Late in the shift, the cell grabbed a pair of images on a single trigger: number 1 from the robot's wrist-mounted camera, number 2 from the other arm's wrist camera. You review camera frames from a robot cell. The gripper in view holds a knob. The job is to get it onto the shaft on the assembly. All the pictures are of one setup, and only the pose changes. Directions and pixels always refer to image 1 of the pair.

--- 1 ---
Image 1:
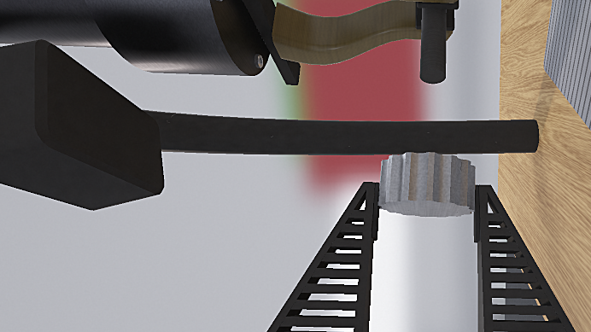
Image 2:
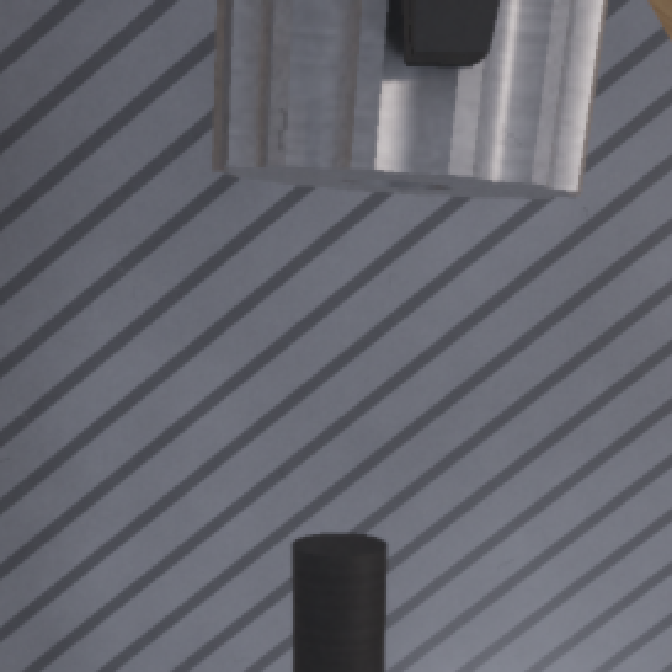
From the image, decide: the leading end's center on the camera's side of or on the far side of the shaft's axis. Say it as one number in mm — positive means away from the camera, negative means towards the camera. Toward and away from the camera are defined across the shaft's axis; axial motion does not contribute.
+4

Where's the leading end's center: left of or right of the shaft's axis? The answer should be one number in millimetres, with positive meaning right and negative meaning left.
-1

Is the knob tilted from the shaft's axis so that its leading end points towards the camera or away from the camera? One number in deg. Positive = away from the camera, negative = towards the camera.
-4

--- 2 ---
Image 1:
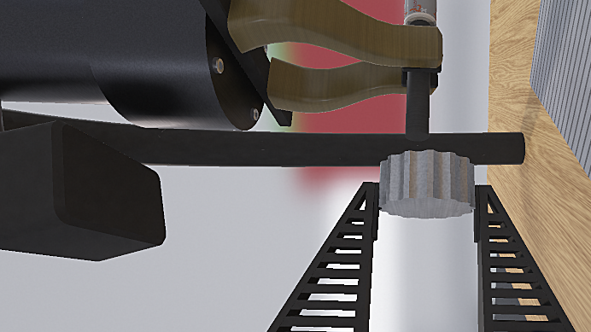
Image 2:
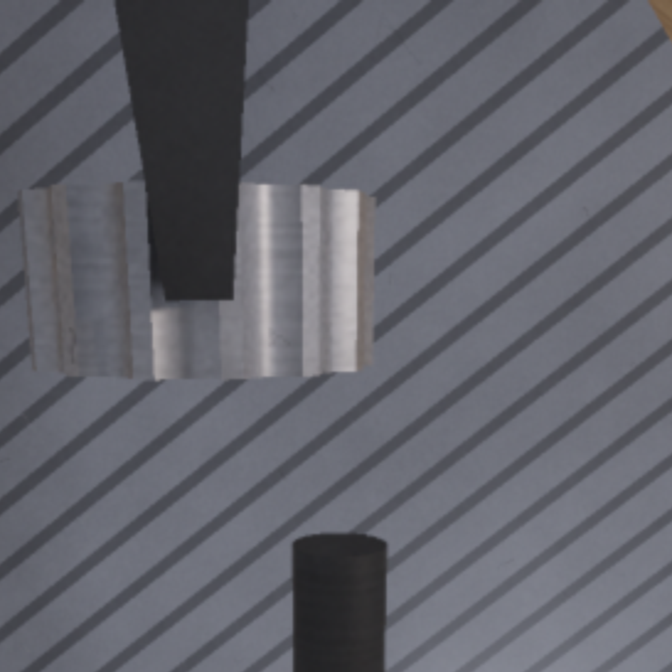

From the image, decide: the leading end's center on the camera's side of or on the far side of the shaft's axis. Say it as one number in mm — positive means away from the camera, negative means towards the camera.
-12

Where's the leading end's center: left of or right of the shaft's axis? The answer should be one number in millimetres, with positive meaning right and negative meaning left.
+4

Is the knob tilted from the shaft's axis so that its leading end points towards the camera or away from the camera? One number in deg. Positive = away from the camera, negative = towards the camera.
0

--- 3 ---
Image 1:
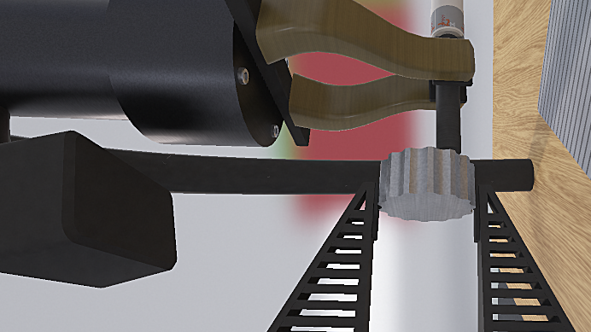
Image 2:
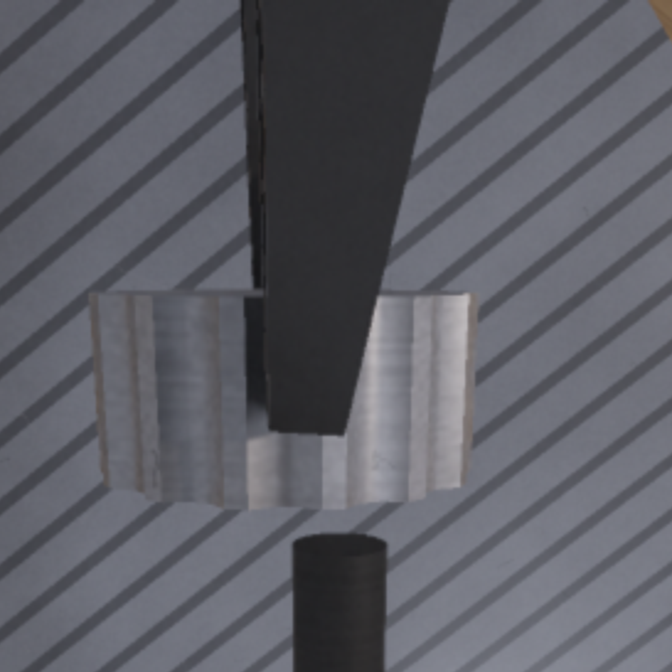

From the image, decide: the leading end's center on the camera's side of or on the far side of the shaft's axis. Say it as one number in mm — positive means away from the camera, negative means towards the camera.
-5

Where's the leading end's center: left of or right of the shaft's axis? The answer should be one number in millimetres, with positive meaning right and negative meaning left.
-7

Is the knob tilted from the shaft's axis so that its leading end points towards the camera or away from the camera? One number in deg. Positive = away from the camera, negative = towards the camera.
0

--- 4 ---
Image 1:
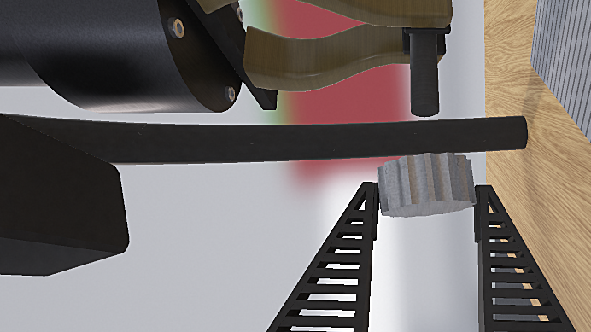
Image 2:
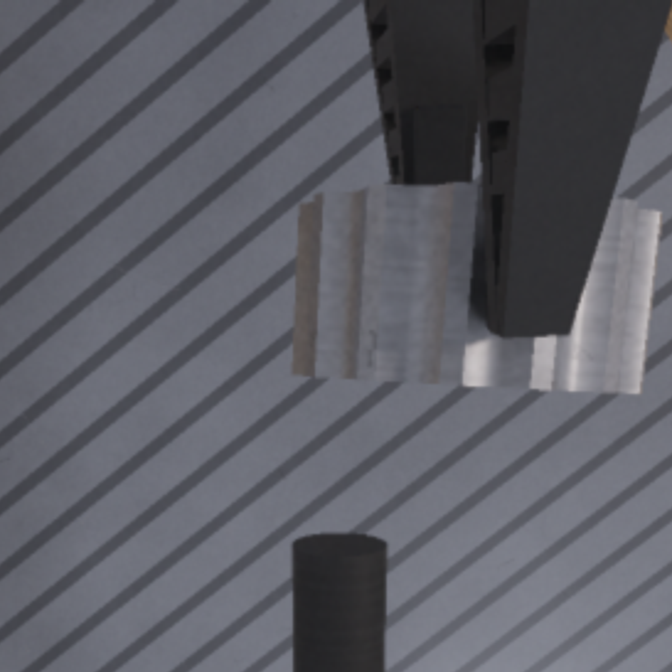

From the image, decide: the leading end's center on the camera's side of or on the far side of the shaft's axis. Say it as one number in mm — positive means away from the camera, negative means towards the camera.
+11

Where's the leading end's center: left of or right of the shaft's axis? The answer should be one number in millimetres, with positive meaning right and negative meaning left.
-1

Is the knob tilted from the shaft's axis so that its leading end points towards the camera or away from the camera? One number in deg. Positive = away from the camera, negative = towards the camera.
-3

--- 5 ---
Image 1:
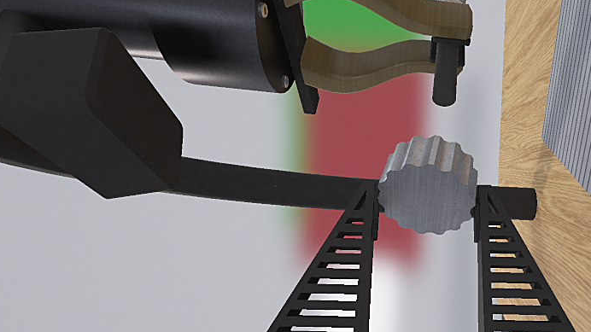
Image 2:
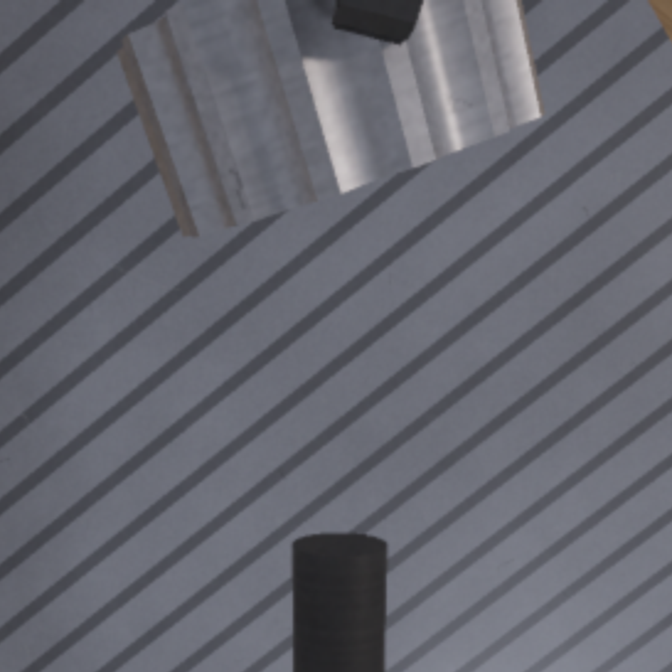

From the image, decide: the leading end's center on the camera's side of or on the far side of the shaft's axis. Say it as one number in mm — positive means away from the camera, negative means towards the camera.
+1

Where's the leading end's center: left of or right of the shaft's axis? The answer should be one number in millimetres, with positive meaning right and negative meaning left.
-2

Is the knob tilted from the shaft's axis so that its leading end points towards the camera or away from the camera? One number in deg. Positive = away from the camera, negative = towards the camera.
+19
